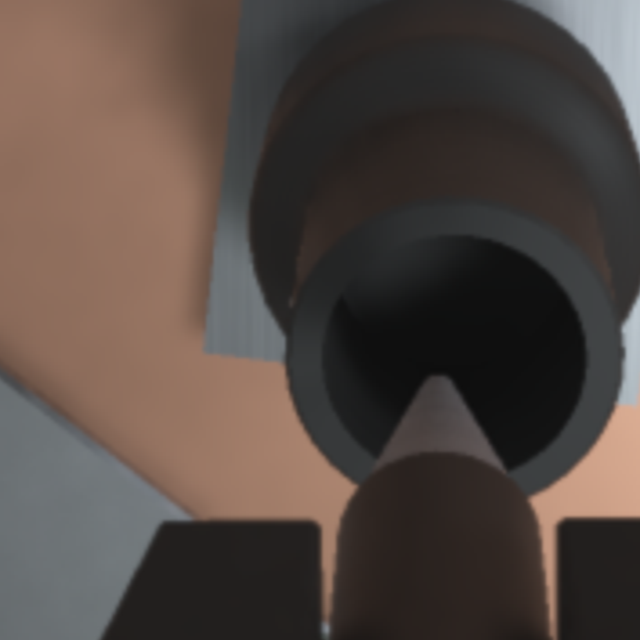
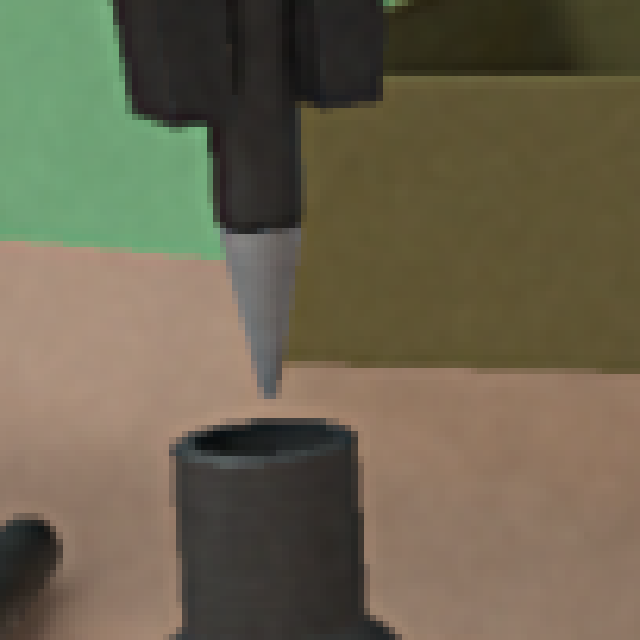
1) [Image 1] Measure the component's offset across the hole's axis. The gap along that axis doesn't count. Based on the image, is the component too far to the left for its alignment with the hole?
Yes
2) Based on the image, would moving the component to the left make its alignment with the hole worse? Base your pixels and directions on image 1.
Yes
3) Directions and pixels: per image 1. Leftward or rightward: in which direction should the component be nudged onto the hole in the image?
Rightward
